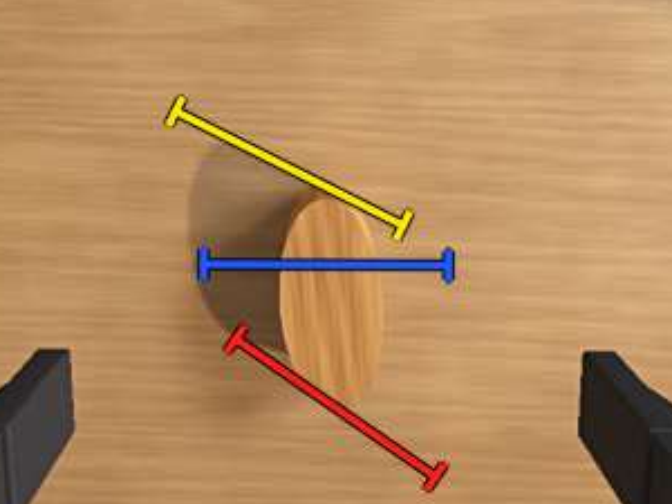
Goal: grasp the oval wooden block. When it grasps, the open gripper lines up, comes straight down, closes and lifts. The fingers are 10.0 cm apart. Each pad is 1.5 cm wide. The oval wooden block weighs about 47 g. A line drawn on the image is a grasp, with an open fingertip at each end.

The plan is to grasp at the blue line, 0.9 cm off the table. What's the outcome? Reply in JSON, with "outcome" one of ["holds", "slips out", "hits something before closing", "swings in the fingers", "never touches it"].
{"outcome": "holds"}
